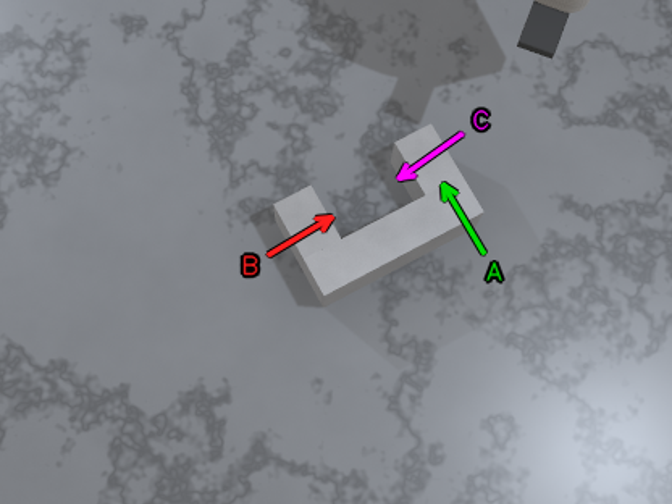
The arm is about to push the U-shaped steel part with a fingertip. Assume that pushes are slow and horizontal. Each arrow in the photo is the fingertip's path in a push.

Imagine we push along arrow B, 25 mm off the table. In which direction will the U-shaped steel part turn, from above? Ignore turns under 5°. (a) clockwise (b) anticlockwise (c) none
a
